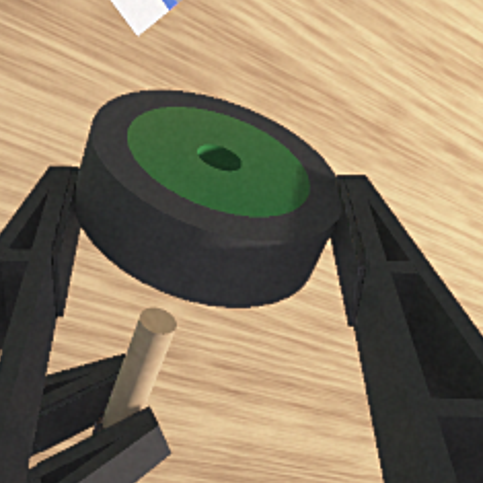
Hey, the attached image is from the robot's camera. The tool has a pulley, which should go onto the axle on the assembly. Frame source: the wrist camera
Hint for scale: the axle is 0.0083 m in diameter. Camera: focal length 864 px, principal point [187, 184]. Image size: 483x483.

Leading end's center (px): [195, 223]
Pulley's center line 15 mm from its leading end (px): [218, 160]
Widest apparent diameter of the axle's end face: 38 px
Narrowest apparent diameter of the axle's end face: 25 px
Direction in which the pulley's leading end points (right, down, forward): [-0.29, 0.80, 0.52]
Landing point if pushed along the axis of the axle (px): [153, 333]
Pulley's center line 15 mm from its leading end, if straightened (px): [219, 160]
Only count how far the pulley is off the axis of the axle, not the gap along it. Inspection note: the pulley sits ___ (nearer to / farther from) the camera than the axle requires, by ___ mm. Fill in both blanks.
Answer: Nearer to, 4 mm
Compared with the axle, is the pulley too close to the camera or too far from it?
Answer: Too close
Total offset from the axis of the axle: 4 mm
